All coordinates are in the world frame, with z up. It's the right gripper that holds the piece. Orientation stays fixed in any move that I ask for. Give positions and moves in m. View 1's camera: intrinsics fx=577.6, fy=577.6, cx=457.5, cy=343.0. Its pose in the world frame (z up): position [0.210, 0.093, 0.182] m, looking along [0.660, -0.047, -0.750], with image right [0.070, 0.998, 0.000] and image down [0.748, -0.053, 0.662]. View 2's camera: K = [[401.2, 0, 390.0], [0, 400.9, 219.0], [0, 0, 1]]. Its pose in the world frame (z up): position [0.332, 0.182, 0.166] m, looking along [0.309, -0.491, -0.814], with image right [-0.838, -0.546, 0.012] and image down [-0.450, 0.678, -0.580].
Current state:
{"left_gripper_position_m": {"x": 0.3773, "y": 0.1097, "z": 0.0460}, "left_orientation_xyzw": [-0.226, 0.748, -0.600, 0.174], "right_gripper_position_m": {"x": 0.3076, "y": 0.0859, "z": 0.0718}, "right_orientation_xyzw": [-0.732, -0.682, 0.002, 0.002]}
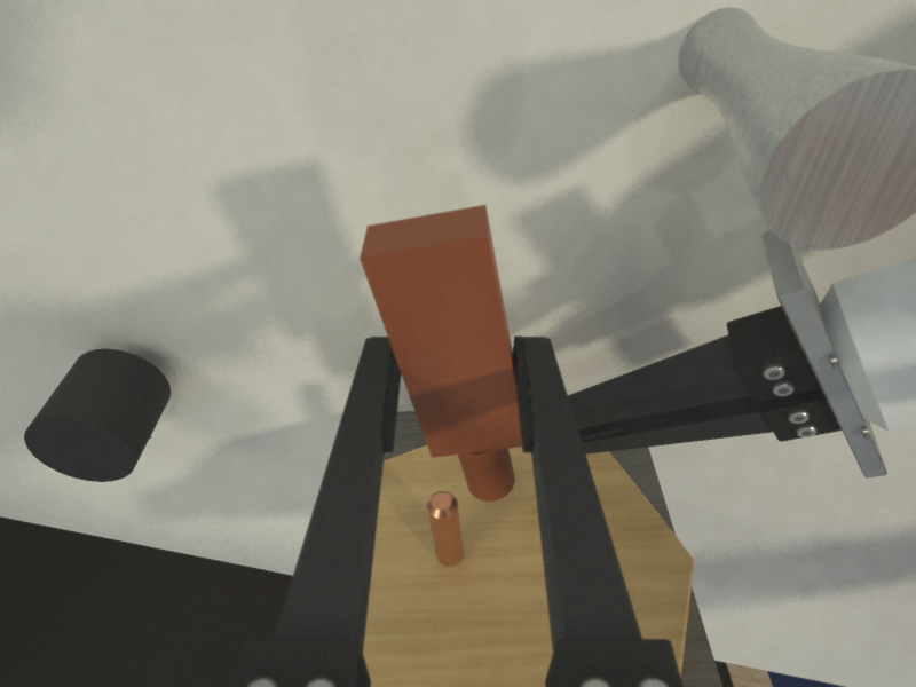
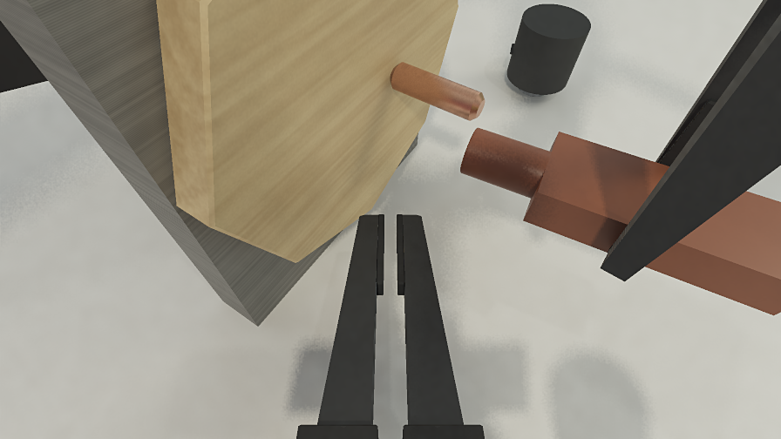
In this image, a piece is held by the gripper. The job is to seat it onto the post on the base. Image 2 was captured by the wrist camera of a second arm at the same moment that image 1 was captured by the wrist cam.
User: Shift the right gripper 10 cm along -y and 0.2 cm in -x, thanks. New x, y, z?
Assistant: {"x": 0.3056, "y": -0.0141, "z": 0.0718}
